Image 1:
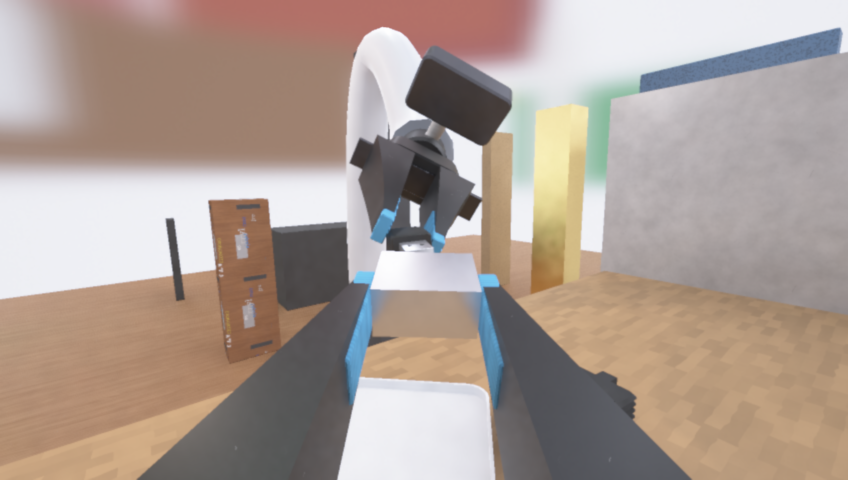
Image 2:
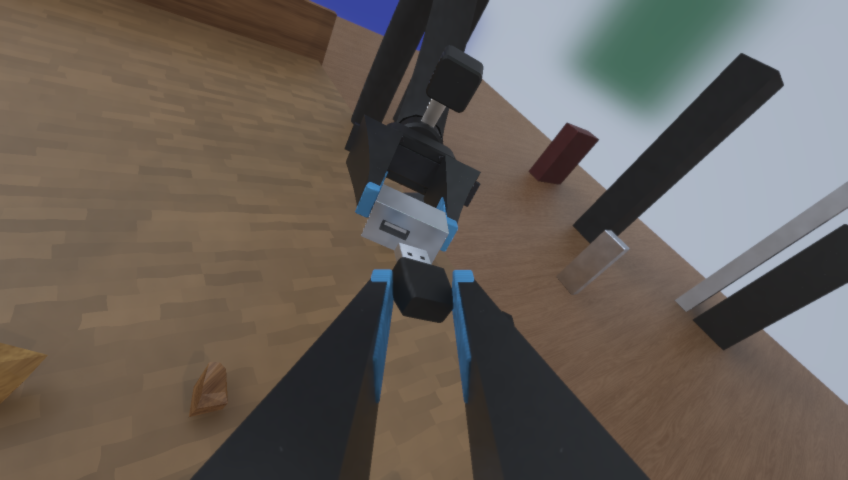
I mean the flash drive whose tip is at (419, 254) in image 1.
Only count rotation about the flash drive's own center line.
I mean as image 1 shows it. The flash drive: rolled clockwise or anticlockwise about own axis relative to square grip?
anticlockwise
